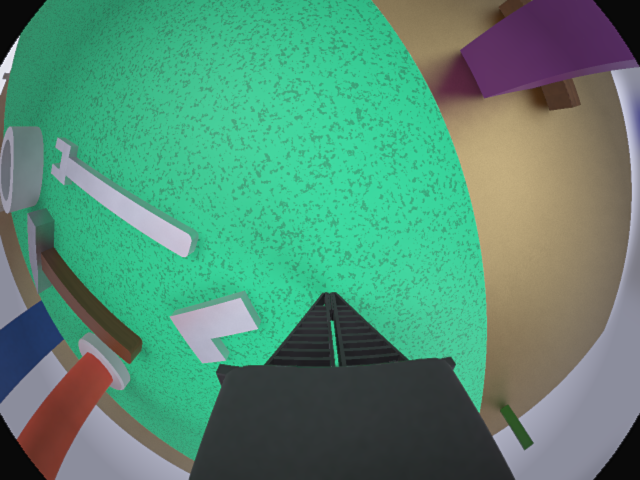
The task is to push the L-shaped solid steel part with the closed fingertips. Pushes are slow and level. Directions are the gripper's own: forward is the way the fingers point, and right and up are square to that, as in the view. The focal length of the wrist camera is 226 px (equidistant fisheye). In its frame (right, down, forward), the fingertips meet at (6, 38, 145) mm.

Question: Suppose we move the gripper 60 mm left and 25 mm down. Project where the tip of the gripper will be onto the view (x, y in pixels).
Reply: (246, 325)

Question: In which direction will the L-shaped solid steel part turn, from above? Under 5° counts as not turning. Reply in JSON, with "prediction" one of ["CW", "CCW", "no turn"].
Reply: {"prediction": "no turn"}
